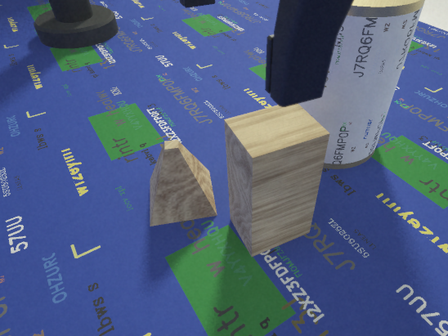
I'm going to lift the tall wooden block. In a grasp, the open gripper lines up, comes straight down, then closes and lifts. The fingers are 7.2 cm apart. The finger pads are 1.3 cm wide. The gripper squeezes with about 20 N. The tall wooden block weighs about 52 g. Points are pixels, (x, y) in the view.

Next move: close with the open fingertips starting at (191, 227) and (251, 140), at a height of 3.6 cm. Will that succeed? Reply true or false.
false
